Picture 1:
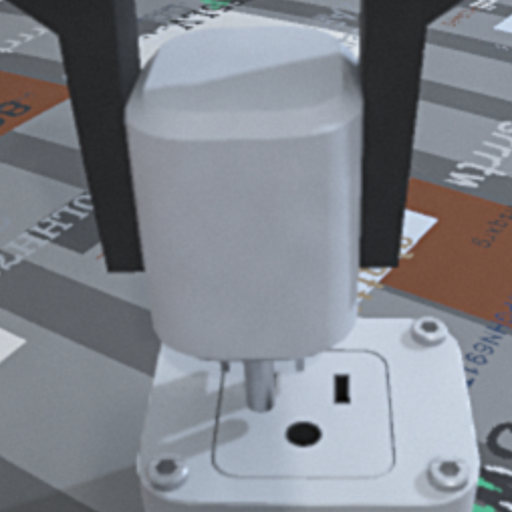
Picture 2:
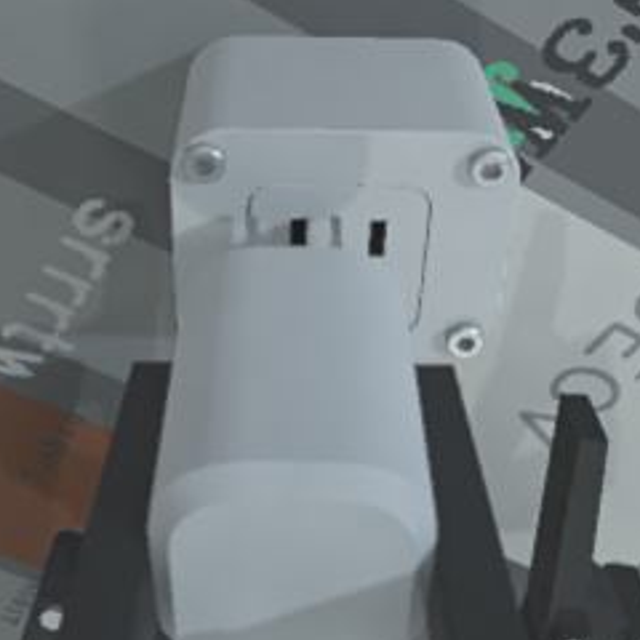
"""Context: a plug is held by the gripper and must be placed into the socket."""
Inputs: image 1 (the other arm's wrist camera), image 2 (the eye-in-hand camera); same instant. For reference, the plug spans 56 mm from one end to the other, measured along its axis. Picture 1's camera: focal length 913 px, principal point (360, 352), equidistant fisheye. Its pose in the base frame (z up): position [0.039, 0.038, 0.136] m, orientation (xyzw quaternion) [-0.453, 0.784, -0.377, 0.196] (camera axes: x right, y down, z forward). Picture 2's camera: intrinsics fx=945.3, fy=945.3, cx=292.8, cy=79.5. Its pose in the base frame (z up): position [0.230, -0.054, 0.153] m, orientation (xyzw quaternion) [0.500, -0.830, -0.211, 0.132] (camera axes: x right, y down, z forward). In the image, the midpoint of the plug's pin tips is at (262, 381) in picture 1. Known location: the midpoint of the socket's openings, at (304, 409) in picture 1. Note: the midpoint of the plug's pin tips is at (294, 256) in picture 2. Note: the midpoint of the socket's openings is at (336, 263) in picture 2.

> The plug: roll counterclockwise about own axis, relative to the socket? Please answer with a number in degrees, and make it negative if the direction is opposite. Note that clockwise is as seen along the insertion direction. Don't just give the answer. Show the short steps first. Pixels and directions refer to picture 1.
Across its tip, its midline runs from (220, 381) to (304, 380)
Matched to the socket, that would run from (220, 381) to (304, 381)
So it's rolled about 1° counterclockwise
So: 1
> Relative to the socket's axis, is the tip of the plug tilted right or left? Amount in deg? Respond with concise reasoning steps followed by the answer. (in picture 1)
Tip at (262, 381)
50 mm back along its center line: (247, 104)
If it were straight, that would be at (252, 104)
The difference has a component of 4.5 px left
At about 7.34 px/mm, that's 4.5 / 7.34 = 0.6 mm
Its tail end leans asin(0.6 / 50) = 1° that way, so its tip points right
So: 1° right
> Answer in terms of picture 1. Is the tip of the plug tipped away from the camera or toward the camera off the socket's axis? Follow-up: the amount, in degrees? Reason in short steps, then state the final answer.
Tip at (262, 381)
50 mm back along its center line: (247, 104)
If it were straight, that would be at (252, 104)
The difference has a component of 0.2 px away from the camera
At about 2.98 px/mm, that's 0.2 / 2.98 = 0.1 mm
Its tail end leans asin(0.1 / 50) = 0° that way
So: 0°
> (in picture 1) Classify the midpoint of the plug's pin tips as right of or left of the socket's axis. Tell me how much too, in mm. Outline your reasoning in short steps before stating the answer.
Tip at (262, 381), socket at (304, 409)
Gap along the axis ≈ 2.8 mm
Pushed straight in, it lands at (263, 393)
Its miss has a component of 40.5 px left
Scale that way ≈ 5.94 px/mm
Offset = 40.5 / 5.94 = 6.8 mm
So: 6.8 mm left
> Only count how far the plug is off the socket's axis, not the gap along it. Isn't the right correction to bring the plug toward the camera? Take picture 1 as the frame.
Yes
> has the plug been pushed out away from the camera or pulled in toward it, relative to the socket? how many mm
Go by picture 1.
pushed out away from the camera, 4.1 mm
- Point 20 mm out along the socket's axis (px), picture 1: (303, 313)
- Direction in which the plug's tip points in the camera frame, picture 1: [-0.02, 0.77, 0.64]
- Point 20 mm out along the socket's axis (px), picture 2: (342, 353)
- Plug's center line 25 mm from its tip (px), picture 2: (293, 375)
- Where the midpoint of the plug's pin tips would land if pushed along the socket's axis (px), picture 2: (293, 245)
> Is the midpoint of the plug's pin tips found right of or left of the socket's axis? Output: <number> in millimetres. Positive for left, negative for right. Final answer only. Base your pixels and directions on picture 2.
6.8
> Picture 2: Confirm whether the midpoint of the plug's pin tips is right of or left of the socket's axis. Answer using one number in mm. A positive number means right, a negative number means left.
-6.8
